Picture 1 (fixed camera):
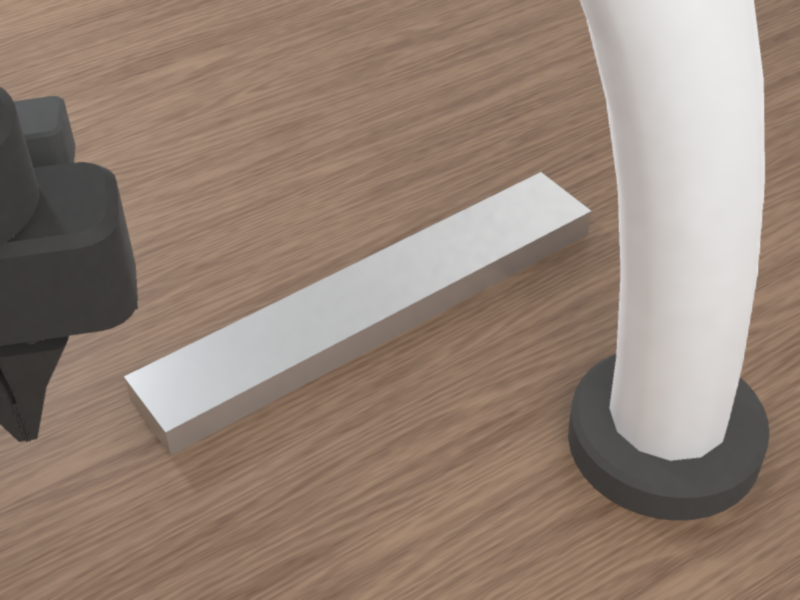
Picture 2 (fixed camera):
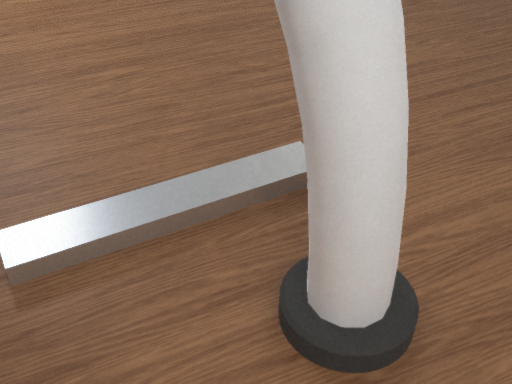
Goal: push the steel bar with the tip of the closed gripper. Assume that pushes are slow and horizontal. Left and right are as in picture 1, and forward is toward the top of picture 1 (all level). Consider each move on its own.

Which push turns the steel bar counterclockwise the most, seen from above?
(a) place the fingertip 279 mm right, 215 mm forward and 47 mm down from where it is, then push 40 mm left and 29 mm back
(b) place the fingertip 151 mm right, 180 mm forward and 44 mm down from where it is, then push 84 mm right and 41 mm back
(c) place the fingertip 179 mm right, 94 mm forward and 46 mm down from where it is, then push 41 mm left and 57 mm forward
(c)

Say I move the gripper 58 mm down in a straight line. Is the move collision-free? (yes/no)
no

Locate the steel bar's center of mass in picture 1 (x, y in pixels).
(373, 300)
